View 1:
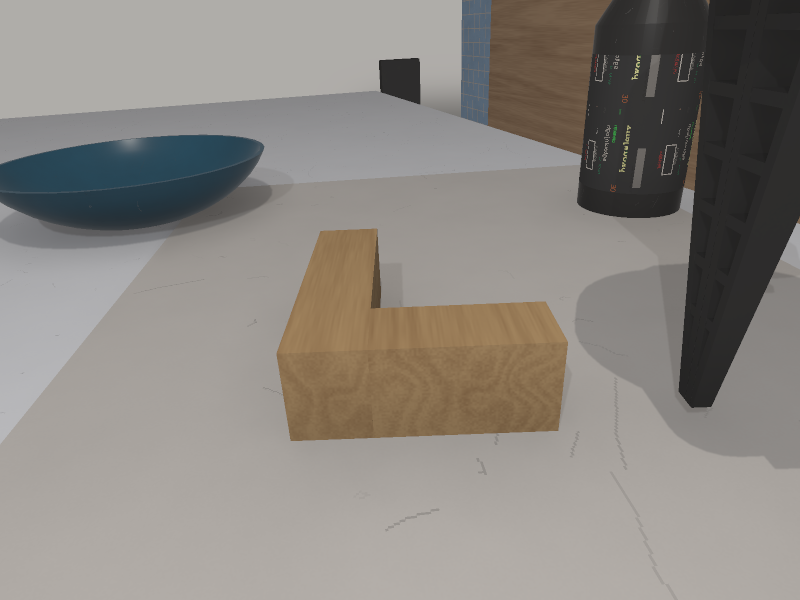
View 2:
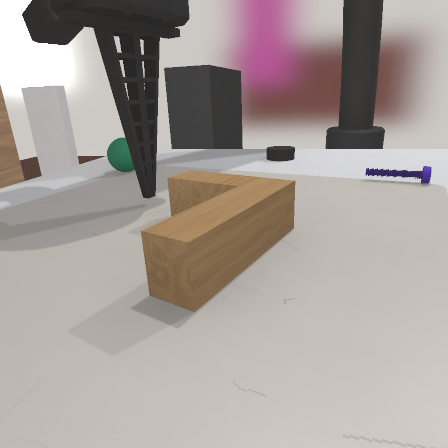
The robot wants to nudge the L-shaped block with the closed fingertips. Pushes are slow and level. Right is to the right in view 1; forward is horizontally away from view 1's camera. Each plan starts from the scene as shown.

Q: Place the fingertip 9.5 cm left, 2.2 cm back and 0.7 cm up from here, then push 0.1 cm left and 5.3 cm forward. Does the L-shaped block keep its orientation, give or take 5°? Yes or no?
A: Yes

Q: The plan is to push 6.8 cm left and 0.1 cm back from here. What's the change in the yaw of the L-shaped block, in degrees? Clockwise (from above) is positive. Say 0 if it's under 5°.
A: 11

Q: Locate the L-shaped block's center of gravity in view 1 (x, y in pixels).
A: (379, 331)
